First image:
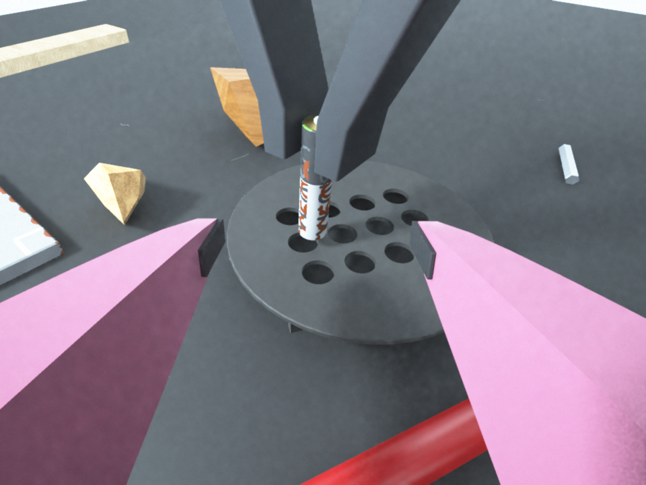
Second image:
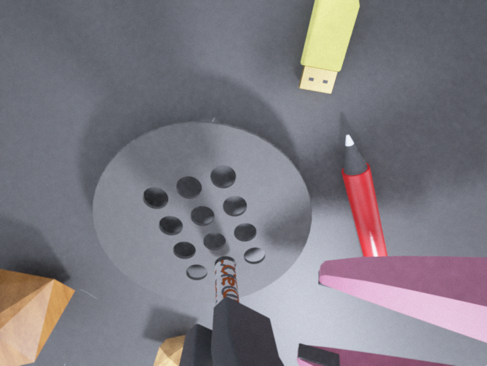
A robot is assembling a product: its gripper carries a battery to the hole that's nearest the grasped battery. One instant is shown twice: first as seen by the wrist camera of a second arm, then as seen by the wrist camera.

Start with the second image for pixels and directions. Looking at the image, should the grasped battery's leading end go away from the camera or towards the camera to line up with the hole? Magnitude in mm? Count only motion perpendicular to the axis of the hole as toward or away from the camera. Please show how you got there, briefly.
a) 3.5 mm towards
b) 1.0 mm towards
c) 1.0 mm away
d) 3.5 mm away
The second image: tip at [225, 267], hole at [225, 264]
The first image: tip at [312, 230], hole at [303, 242]
Let g be the gap along the axis, d the offset away from the second image's camera, and s the offset to the right in the second image
s ≈ -0.2 mm
In the second image it looks 1.4 mm out along the axis: 0.69 g + 0.72 d = 1.4
In the first image it looks 3.5 mm across the axis (right is positive): -1.0 d = 3.5
Solving: g = 5.7 mm, d = -3.5 mm
Answer: d
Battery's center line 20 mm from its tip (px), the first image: [315, 188]
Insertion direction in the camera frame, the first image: [-0.06, 0.74, 0.67]
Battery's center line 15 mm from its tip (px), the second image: [226, 290]
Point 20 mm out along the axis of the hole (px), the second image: [225, 295]
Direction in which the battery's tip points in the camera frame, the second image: [-0.12, -0.44, 0.89]
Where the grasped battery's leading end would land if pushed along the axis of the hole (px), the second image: [225, 259]
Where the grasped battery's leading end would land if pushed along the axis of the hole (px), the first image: [312, 241]
